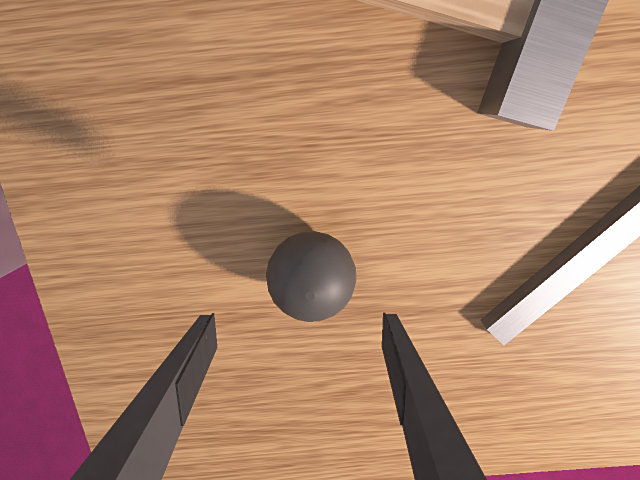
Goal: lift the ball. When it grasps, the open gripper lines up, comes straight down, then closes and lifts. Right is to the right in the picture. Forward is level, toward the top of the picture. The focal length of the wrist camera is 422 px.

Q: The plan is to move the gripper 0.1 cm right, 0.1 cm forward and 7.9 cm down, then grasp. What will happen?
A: It's held firmly, and lifts cleanly.

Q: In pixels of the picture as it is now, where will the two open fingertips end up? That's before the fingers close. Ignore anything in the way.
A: (251, 257) and (366, 257)

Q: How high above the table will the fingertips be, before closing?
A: 1.9 cm

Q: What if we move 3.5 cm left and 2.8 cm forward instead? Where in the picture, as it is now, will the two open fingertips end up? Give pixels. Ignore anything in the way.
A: (116, 264) and (291, 264)

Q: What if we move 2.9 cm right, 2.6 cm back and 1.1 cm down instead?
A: (291, 368) and (441, 368)
